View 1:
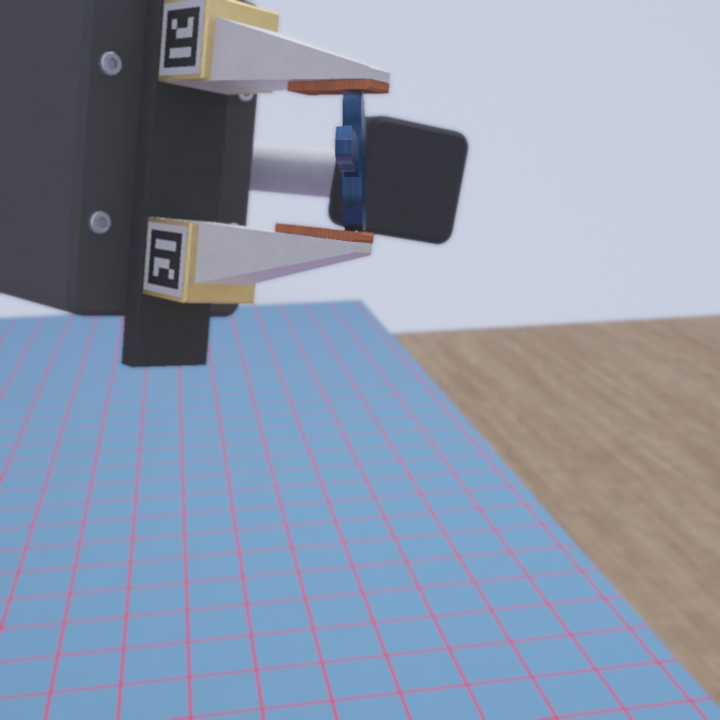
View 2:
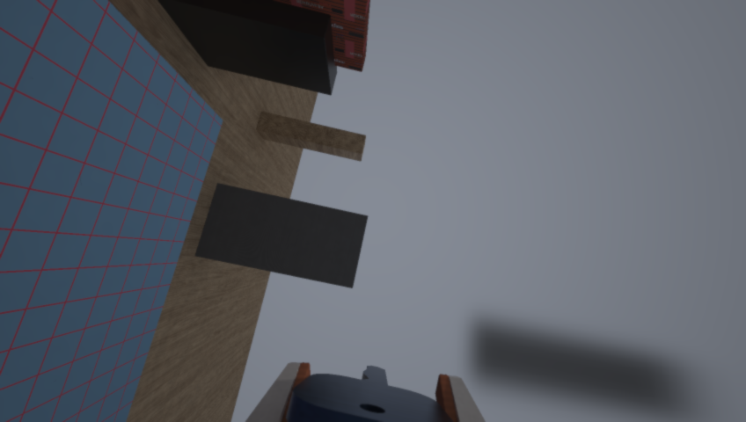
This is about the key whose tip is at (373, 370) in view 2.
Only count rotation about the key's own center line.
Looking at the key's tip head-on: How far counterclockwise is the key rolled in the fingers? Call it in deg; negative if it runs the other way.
6
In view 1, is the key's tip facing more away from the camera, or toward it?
toward
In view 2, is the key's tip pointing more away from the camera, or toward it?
away
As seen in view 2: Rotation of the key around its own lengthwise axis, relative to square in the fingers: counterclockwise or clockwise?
clockwise
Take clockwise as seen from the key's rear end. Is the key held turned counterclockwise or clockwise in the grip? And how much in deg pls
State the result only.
6° clockwise
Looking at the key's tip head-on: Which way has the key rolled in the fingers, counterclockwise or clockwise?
counterclockwise
